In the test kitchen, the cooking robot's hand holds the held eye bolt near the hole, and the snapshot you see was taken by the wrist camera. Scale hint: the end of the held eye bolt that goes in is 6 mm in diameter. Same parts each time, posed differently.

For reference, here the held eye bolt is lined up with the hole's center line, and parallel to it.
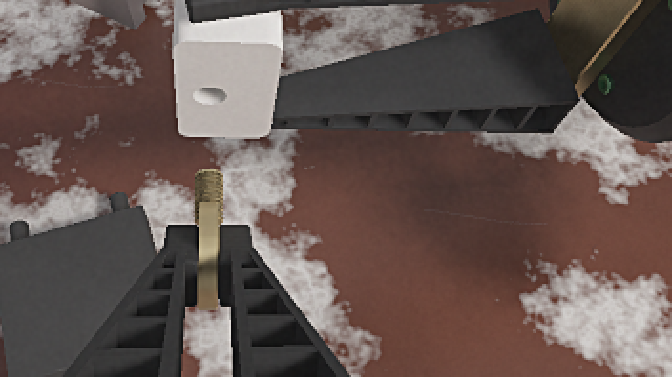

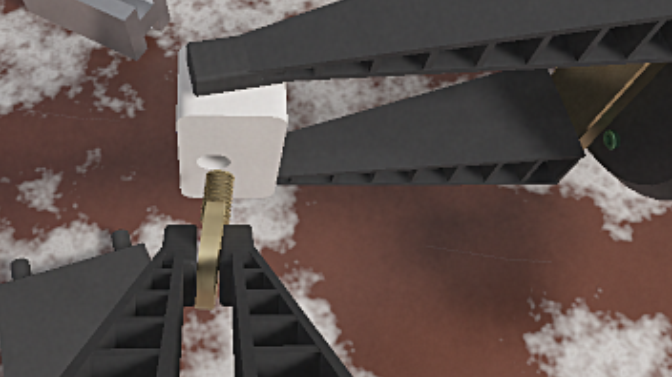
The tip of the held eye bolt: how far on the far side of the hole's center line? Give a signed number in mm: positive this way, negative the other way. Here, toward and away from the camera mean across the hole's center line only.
-4.8
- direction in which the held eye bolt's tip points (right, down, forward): [0.06, -0.89, 0.46]
